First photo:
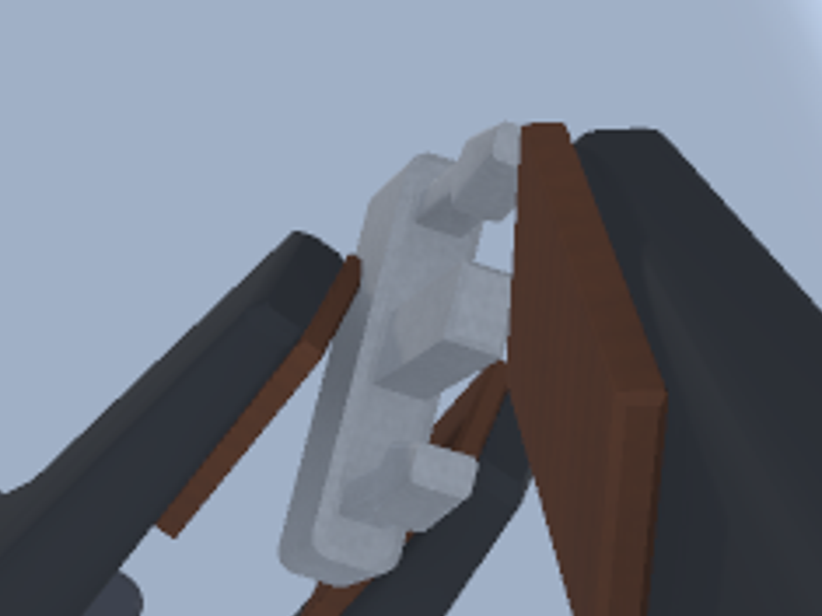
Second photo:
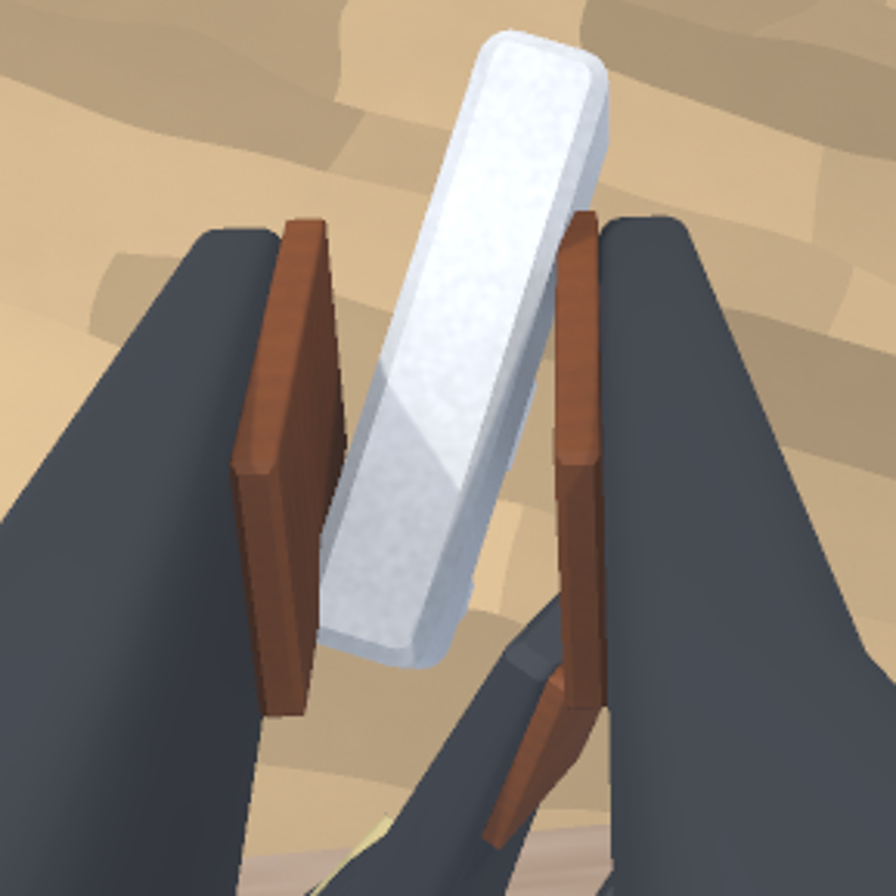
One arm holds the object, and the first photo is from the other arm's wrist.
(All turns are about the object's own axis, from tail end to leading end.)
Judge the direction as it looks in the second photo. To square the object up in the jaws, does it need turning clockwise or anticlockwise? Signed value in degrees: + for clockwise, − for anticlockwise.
-19
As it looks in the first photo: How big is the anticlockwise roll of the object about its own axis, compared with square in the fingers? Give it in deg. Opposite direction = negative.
19
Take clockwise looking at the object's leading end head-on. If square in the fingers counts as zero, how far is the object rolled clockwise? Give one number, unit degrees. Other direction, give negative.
-19
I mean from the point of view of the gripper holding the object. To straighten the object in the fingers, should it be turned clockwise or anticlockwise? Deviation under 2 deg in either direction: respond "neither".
anticlockwise
